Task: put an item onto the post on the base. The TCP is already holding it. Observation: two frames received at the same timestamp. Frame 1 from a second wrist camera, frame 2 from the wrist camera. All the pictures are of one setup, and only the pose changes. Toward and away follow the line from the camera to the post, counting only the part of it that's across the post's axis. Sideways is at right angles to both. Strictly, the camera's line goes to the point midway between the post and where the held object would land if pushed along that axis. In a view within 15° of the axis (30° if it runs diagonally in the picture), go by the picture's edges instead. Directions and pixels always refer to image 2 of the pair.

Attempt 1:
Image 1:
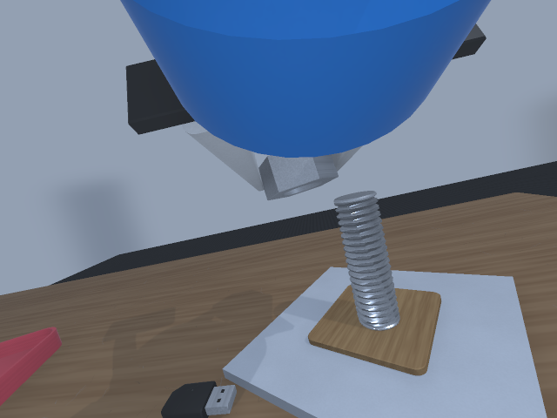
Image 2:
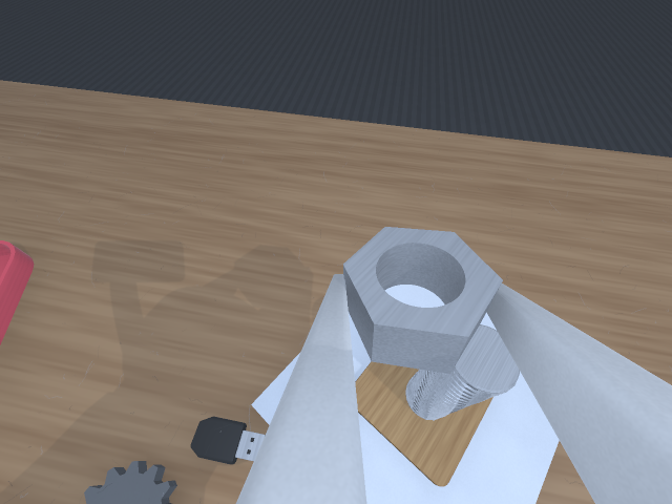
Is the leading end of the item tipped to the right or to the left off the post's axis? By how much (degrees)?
right, 4°
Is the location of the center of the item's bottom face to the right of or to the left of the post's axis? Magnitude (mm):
left, 25.9 mm
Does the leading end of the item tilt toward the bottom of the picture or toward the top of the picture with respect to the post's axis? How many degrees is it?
down, 11°
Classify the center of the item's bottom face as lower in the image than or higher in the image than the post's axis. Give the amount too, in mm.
higher, 11.2 mm
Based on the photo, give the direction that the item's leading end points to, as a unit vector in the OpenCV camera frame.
[0.05, 0.71, 0.70]

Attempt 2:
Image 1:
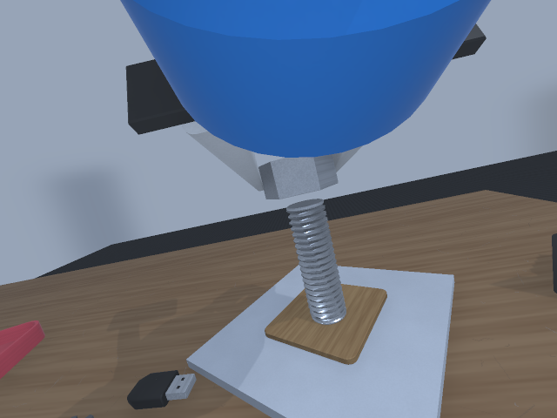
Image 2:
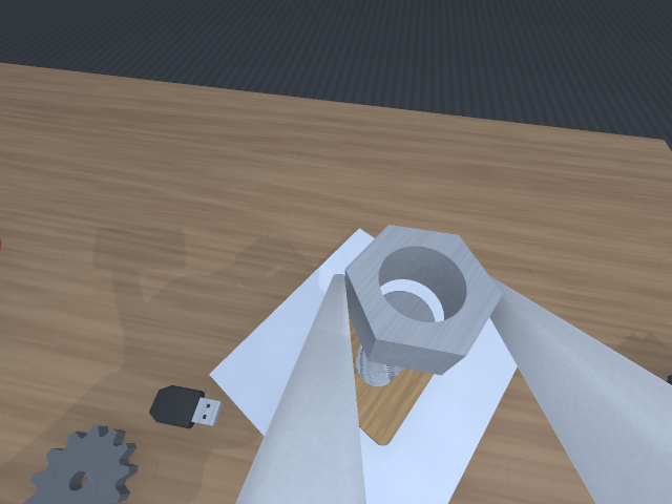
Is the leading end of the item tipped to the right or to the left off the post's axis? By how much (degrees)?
right, 2°
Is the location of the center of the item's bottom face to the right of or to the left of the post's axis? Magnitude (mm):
left, 0.4 mm
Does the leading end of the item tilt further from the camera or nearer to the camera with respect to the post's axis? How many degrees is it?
nearer, 2°
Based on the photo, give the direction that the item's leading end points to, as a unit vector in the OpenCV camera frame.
[-0.01, 0.57, 0.82]

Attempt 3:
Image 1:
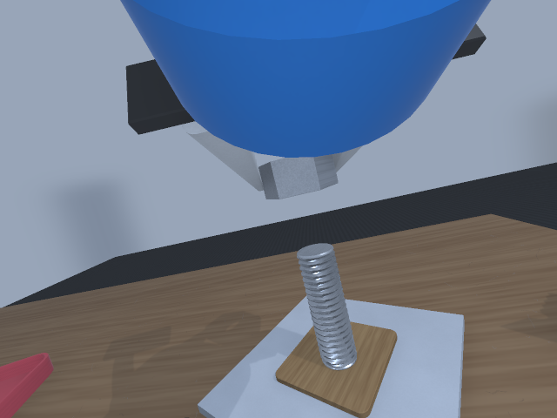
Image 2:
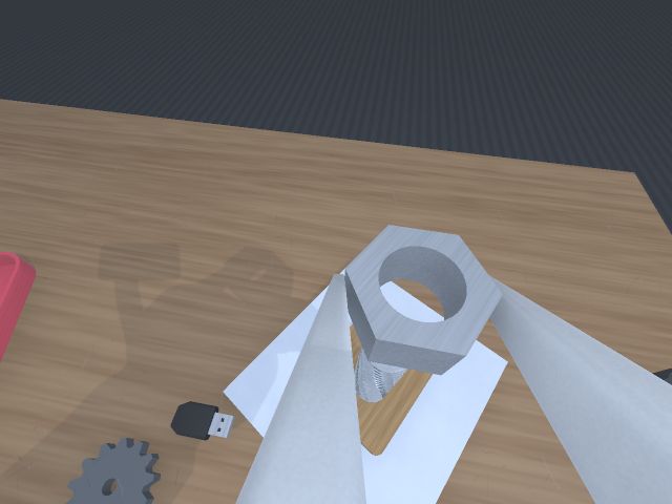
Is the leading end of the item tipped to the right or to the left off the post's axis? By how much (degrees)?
0°
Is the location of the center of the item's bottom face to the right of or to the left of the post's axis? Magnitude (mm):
0.0 mm
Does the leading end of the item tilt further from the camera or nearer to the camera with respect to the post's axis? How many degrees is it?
0°
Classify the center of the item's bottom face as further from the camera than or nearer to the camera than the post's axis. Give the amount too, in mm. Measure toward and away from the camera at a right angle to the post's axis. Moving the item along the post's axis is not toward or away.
0.0 mm
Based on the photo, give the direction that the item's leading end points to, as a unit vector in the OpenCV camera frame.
[-0.01, 0.57, 0.82]

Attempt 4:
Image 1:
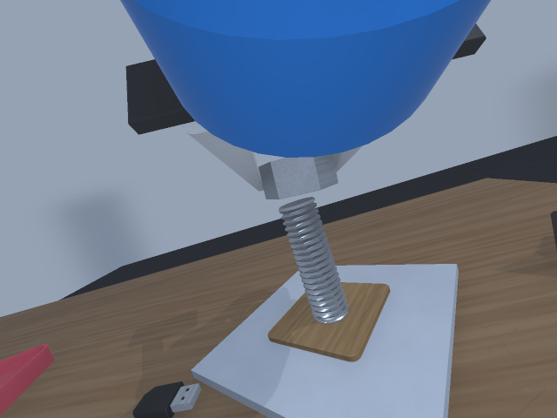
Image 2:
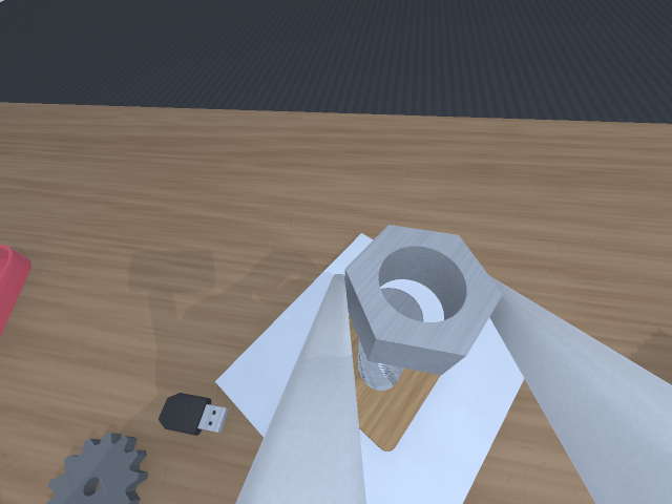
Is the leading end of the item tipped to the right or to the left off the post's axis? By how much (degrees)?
left, 4°
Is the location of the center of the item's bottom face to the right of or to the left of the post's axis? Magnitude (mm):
right, 4.9 mm
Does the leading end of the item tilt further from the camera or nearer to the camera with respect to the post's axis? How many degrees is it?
nearer, 2°
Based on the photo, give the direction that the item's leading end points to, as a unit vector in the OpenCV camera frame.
[-0.01, 0.57, 0.82]
